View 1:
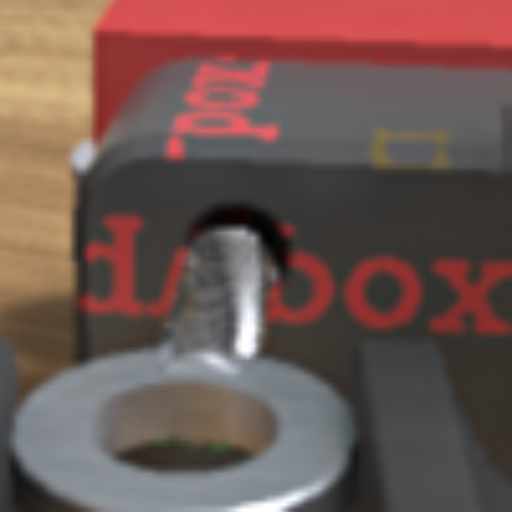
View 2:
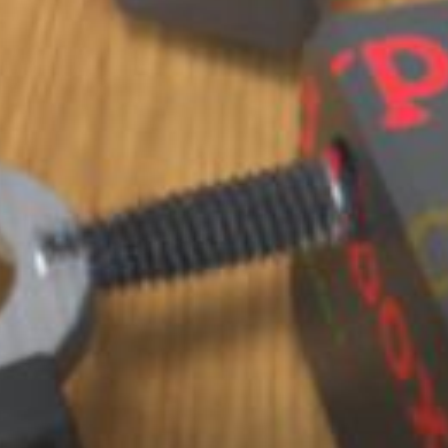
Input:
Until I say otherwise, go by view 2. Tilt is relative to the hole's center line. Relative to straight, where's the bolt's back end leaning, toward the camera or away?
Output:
It's leaning away from the camera.

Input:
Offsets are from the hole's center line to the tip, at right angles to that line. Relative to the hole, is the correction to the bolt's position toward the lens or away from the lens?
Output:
Toward the lens

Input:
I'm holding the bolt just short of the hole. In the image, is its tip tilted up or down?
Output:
Up
